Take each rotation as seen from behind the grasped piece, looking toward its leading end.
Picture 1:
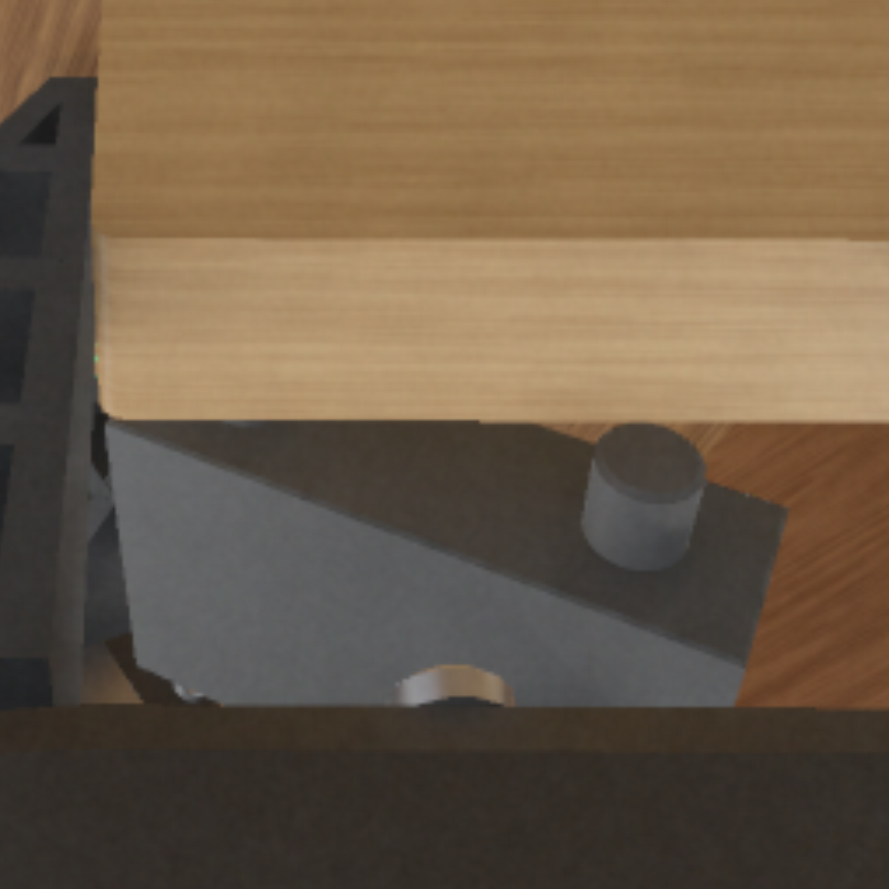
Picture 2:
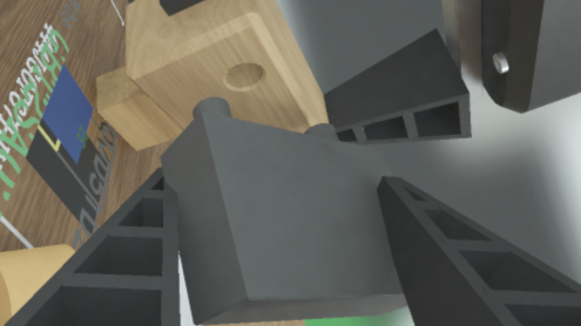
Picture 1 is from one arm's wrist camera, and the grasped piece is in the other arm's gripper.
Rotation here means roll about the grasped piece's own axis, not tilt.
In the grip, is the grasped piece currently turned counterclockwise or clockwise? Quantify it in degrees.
28° clockwise

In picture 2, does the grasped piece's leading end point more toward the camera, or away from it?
away
